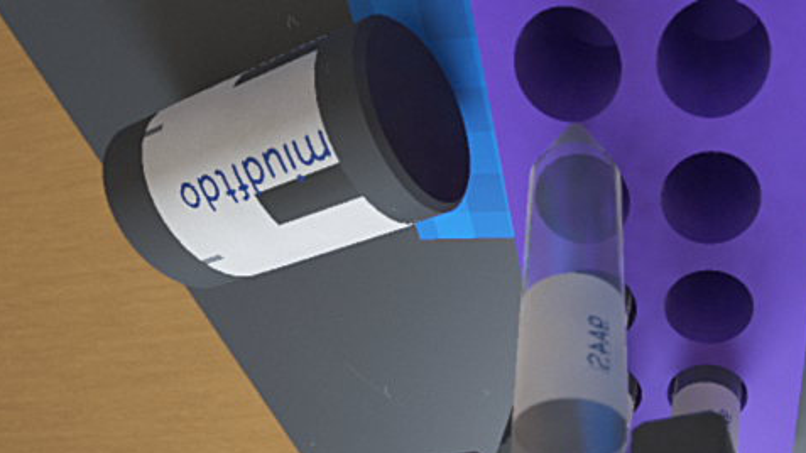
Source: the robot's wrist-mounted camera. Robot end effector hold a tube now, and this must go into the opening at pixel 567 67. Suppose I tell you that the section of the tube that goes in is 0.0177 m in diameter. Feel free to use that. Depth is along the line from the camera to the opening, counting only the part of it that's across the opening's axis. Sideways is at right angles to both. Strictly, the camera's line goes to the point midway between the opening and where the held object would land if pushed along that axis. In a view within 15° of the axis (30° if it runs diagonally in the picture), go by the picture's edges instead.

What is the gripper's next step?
Swing the tube's tail end 13° left and 6° closer to the camera, pivoting on its tip. Shift the tube 6.8 mm left and 10.0 mm closer to the camera. Then slide it straight in.
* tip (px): (575, 132)
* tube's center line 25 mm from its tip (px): (574, 214)
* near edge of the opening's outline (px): (590, 13)
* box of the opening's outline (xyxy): [513, 5, 621, 122]
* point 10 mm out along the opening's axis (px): (557, 86)
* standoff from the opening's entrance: 2.1 mm
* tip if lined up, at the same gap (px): (565, 70)
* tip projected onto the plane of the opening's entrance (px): (577, 128)
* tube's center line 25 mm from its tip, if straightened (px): (551, 191)
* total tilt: 14°
